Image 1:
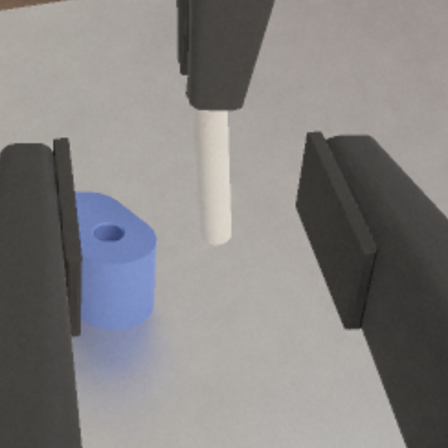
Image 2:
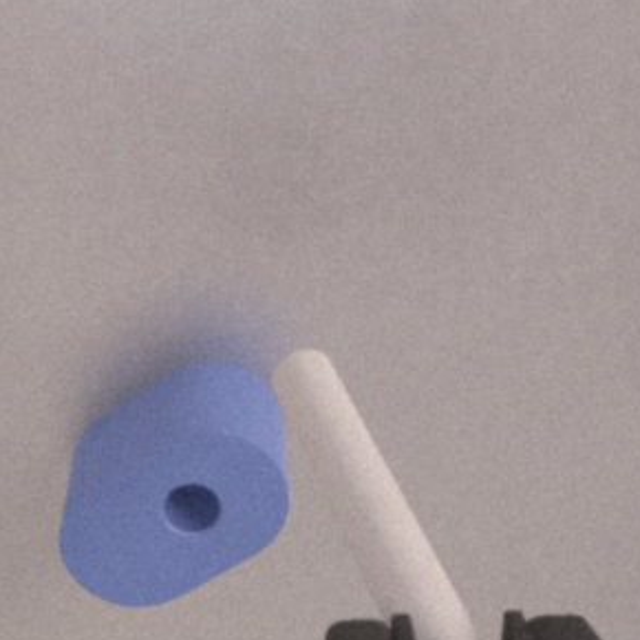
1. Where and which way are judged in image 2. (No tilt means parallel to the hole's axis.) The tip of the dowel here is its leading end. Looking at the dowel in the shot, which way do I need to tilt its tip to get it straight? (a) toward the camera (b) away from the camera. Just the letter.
b
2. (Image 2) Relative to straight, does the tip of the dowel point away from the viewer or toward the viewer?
toward
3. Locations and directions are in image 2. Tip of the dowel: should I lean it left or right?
Right.
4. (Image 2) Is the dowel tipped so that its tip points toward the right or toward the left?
Its tip points toward the left.
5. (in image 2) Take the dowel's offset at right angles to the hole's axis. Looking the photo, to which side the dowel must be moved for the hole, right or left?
Left
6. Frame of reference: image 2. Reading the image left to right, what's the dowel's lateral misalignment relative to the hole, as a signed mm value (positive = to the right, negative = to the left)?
+16.2 mm
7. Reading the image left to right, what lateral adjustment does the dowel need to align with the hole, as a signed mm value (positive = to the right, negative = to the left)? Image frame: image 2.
-16.2 mm
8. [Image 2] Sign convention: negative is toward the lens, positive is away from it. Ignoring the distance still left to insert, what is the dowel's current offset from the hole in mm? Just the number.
-26.9
